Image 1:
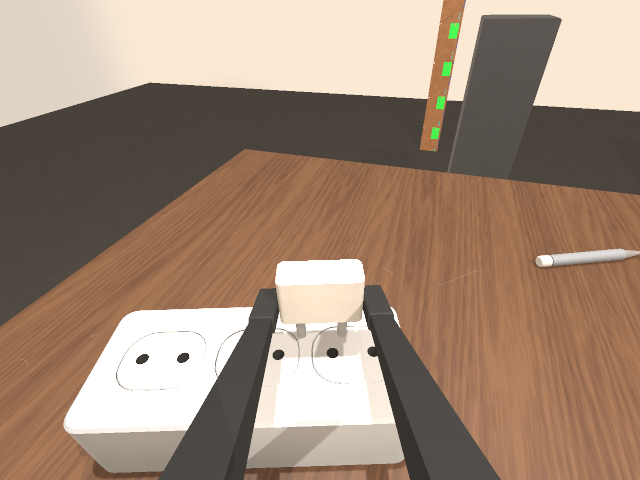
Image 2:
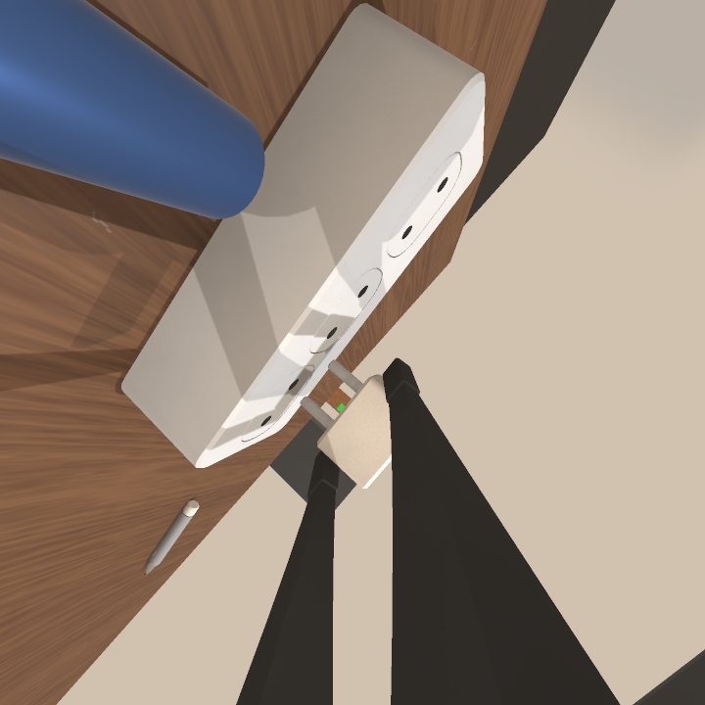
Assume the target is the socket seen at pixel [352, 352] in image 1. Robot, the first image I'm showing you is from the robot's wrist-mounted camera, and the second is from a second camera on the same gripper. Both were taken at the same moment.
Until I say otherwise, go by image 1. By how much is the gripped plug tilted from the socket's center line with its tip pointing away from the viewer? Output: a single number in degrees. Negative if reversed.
0
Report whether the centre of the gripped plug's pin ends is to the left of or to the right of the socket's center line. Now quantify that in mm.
14.7 mm left
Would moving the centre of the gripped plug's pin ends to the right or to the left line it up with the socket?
Right
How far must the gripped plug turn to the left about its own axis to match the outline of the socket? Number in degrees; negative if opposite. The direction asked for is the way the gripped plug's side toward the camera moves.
0
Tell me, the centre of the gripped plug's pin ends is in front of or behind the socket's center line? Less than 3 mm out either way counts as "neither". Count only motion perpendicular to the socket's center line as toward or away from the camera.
Behind
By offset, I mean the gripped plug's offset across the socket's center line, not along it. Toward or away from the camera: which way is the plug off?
Away from the camera
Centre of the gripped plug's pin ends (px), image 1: (321, 334)
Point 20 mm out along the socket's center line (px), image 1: (354, 324)
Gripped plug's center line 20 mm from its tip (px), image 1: (320, 305)
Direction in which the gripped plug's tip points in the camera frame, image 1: [0.02, 0.80, 0.59]
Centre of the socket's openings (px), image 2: (279, 403)
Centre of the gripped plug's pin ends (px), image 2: (316, 381)
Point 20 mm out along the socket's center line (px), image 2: (317, 437)
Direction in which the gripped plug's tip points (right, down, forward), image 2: [-0.75, -0.63, 0.20]
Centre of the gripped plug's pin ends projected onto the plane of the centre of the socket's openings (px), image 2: (307, 373)
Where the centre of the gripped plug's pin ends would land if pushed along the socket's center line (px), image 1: (321, 341)
